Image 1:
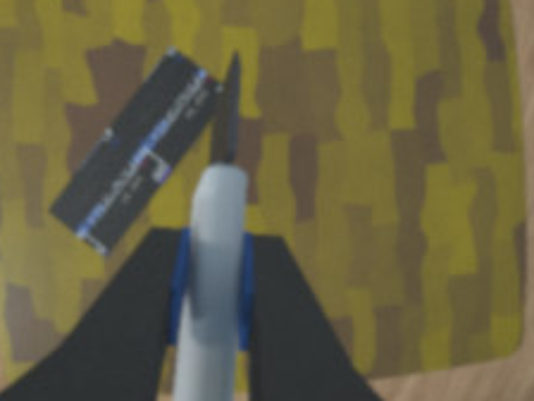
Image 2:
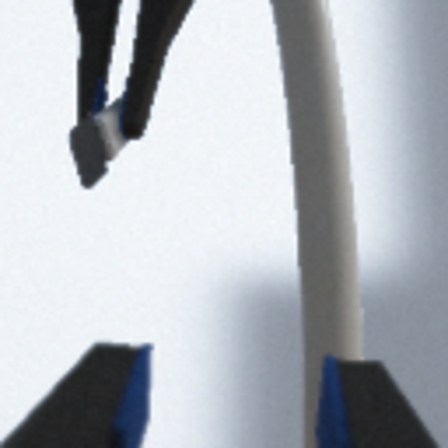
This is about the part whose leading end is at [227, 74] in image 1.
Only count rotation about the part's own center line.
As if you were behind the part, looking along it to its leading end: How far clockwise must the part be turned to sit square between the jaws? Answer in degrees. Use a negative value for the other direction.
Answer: -10.6
